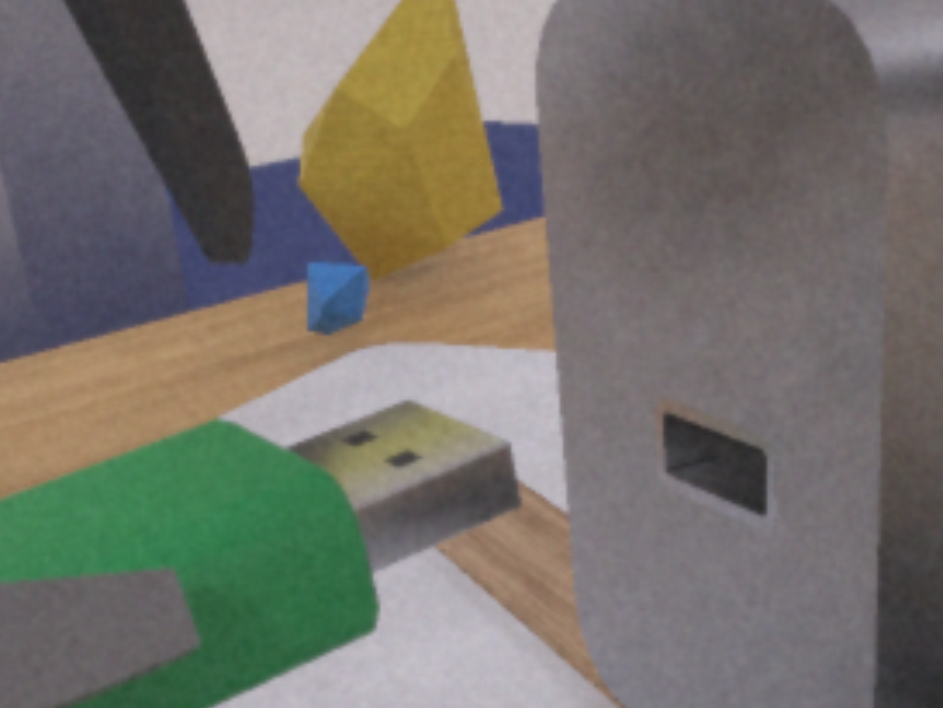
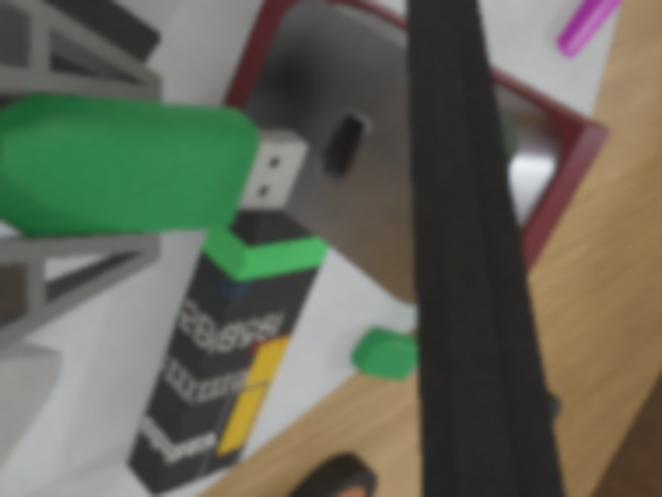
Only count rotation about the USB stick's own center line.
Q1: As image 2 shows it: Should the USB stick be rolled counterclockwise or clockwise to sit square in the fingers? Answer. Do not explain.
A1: Counterclockwise
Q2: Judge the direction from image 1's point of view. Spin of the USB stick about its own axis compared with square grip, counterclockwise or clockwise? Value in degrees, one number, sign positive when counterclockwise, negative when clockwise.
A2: -30
